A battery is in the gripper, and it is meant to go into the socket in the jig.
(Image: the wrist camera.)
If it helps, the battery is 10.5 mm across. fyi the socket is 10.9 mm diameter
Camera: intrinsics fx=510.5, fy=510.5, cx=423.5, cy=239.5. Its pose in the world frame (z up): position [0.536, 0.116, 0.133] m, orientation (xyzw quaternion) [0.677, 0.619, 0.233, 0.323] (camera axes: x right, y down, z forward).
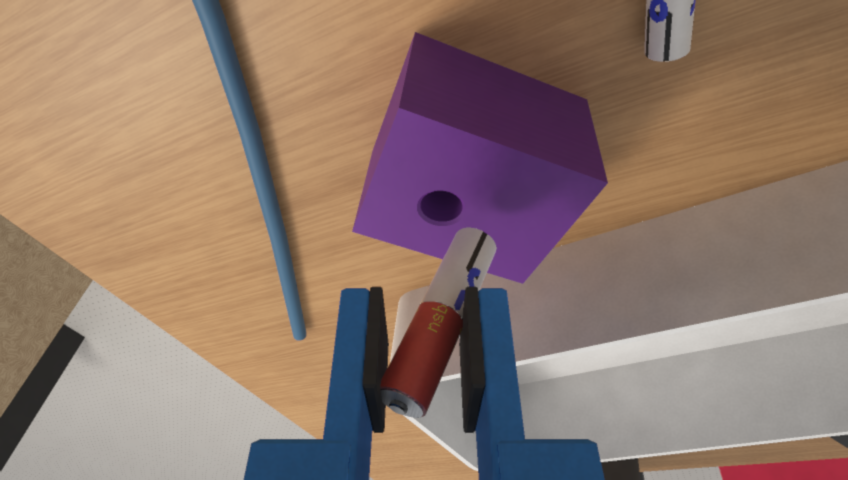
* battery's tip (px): (475, 242)
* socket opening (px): (441, 208)
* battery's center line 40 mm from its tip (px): (408, 385)
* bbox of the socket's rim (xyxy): [420, 192, 462, 223]
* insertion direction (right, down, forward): [0.08, -0.73, 0.68]
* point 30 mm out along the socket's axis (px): (432, 303)
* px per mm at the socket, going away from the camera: 2.8
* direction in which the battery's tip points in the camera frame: [0.39, -0.69, 0.61]
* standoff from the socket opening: 10.9 mm
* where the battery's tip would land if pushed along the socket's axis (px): (476, 211)
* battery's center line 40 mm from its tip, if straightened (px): (472, 397)
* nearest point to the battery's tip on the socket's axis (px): (438, 239)

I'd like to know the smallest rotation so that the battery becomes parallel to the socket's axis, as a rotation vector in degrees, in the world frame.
[-18, 0, 0]

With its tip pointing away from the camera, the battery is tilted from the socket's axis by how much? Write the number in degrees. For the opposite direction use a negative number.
-2

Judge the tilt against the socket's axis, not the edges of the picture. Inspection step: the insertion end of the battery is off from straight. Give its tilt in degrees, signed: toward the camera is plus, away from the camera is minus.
2°

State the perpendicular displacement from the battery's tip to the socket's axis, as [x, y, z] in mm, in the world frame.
[-1.4, -9.0, 0.0]

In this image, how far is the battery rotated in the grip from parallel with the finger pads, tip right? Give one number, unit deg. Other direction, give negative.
23

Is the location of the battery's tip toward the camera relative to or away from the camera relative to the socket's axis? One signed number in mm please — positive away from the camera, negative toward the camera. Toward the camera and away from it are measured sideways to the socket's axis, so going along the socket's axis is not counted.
0.3

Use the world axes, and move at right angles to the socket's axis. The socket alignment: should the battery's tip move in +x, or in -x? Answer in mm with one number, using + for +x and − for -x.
-1.4

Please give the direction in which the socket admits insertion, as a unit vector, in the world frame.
[0.00, 0.00, -1.00]
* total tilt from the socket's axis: 18°
